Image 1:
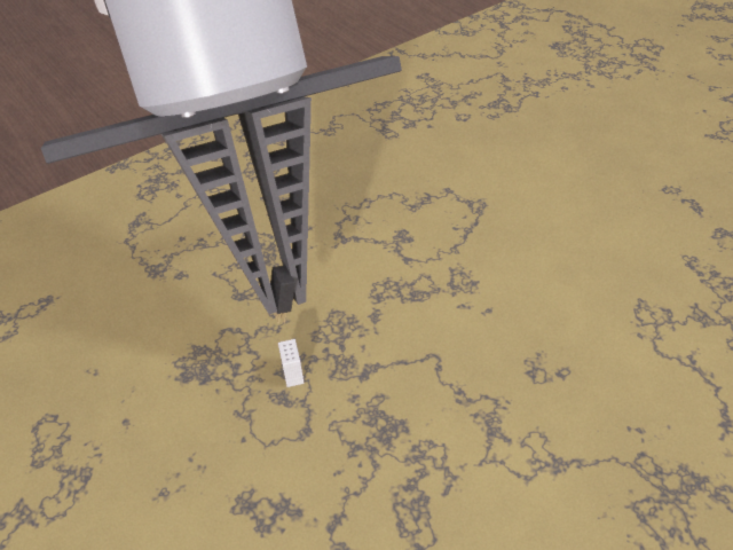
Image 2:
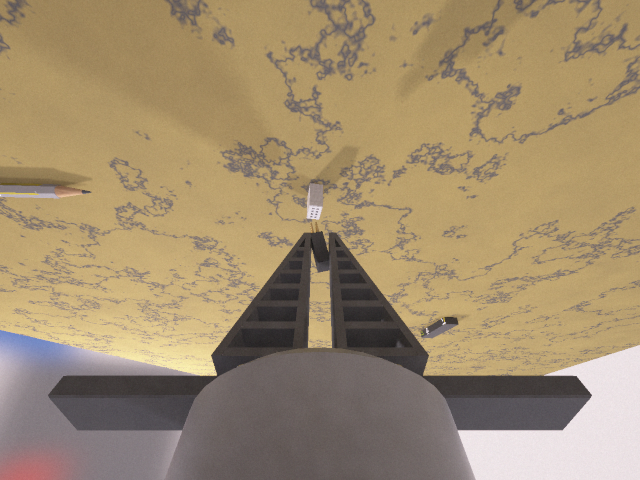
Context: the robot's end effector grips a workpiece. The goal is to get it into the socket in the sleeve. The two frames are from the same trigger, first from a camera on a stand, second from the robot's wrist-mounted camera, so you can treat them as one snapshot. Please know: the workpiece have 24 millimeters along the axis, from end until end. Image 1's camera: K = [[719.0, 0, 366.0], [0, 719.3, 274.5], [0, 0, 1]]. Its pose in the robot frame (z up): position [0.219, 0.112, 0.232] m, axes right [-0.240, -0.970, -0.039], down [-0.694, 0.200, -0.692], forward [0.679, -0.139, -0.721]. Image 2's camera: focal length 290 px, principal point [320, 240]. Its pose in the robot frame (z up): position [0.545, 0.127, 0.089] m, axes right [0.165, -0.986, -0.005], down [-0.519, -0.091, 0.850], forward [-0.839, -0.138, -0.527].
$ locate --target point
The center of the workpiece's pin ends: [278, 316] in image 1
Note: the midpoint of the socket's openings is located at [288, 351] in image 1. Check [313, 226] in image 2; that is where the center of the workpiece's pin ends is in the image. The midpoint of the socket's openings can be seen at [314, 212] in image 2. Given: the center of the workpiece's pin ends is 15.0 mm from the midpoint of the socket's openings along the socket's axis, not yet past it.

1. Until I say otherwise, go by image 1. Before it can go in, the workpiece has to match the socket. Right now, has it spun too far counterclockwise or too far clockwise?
counterclockwise
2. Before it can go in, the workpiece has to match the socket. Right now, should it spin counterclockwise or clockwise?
clockwise
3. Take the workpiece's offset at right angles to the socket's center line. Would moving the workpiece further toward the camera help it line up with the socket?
Yes
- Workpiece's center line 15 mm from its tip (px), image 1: [281, 290]
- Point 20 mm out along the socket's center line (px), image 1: [283, 321]
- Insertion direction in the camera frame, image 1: [0.04, 0.69, 0.72]
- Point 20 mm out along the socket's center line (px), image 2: [313, 243]
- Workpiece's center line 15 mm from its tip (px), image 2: [320, 251]
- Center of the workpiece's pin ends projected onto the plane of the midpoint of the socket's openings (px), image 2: [314, 204]
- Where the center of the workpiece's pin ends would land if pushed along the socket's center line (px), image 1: [282, 338]
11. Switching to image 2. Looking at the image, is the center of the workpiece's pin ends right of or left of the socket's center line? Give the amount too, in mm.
0.3 mm left
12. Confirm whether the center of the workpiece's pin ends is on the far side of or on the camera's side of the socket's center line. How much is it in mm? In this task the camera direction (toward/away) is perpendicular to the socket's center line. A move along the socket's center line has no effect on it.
7.8 mm to the camera's side
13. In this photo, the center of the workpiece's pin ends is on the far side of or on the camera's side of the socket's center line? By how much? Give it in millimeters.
7.8 mm to the camera's side
